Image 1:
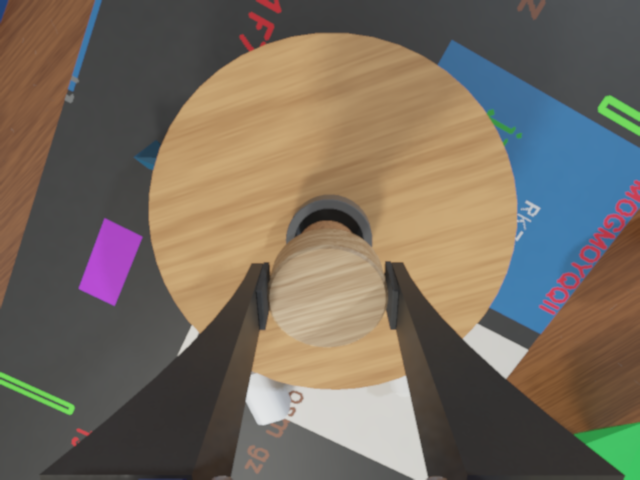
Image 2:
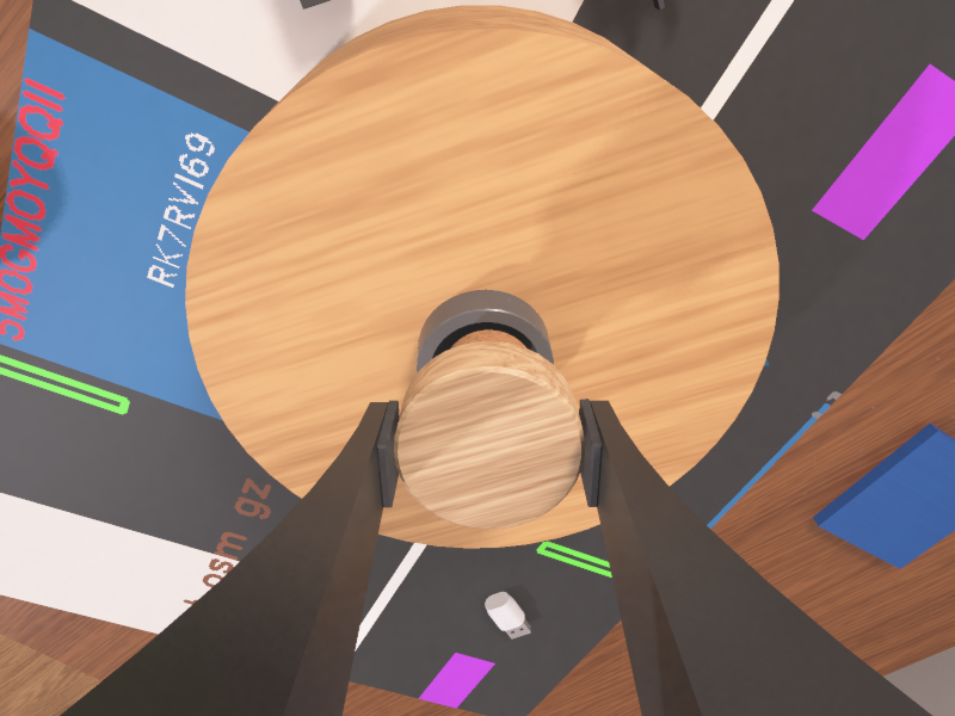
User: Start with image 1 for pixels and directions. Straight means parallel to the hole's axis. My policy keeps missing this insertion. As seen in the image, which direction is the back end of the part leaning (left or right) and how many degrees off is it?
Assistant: Right, 4 degrees
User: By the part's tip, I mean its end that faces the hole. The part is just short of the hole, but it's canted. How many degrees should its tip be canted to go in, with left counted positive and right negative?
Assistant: -4°
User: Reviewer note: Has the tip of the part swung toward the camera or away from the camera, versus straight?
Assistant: The tip has swung 8° toward the camera.
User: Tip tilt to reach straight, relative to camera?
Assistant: 8° away from the camera.
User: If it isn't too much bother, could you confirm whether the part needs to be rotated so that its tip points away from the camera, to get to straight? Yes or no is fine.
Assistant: Yes
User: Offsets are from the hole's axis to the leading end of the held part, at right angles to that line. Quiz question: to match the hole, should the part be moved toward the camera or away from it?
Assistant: Toward it
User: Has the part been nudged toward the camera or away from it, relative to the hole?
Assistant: Away from it
